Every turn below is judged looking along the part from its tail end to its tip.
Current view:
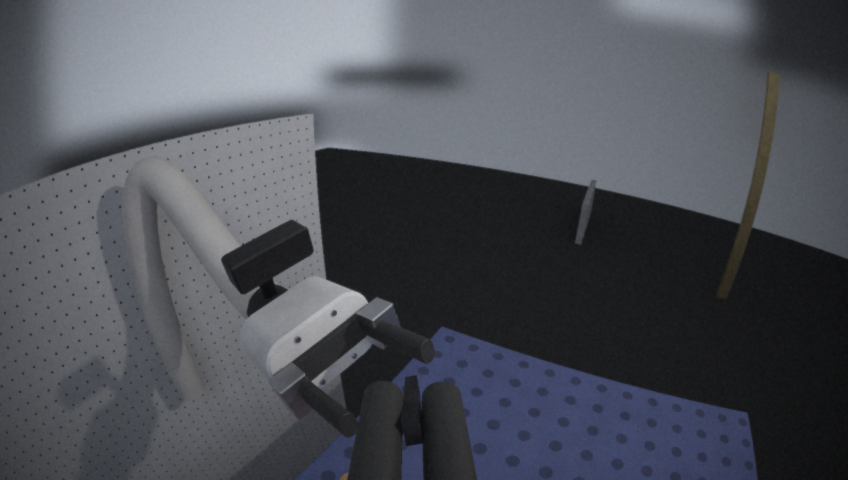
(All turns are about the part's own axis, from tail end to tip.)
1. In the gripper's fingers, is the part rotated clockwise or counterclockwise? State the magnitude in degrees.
Counterclockwise, 11 deg
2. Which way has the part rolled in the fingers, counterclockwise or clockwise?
Counterclockwise
